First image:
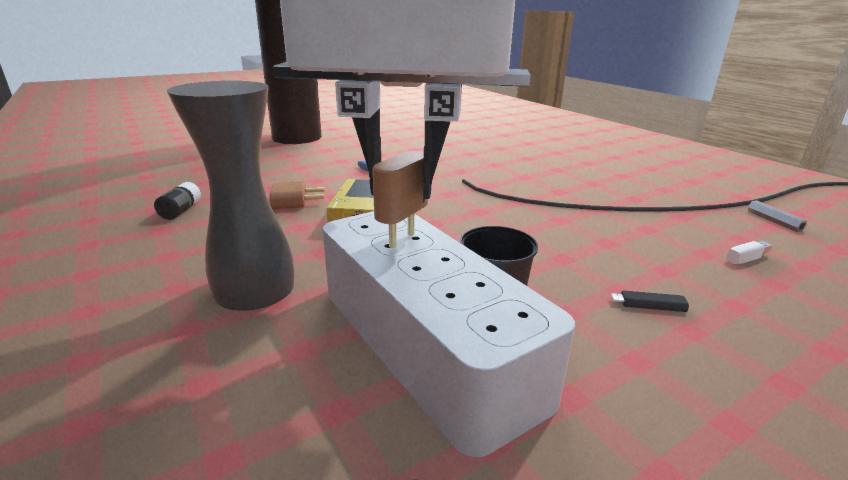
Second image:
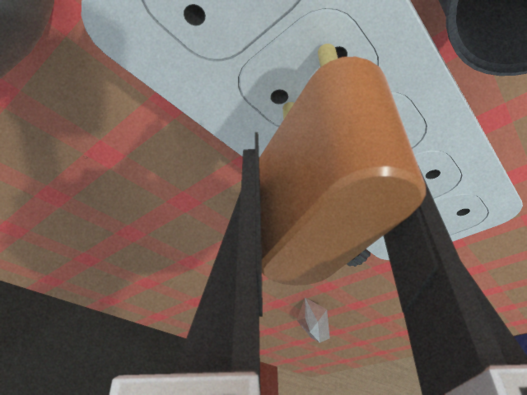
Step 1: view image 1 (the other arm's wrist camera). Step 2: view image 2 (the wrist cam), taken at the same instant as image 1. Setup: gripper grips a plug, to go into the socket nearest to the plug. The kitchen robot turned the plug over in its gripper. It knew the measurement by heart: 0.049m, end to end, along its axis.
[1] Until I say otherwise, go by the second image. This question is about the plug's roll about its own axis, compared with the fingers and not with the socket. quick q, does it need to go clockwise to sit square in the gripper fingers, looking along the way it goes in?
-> no
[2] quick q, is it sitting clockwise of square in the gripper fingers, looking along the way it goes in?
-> yes
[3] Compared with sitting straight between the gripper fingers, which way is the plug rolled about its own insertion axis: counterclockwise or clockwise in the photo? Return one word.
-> clockwise
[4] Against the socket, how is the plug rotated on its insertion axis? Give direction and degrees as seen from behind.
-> Anticlockwise 24°
